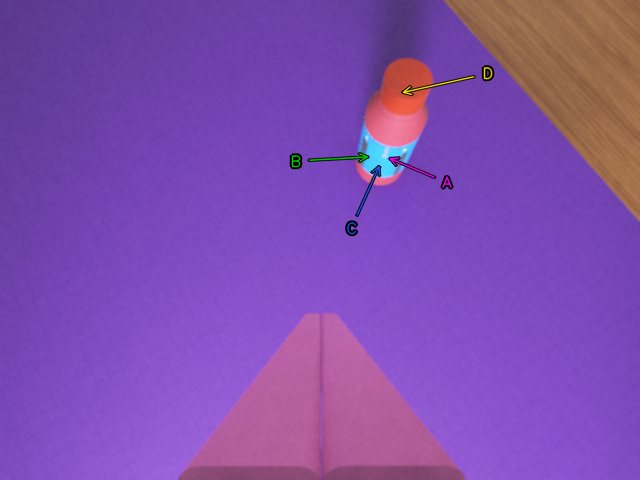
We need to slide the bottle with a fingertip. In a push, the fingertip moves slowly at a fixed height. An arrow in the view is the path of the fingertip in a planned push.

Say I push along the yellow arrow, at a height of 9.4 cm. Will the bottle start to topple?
Yes.
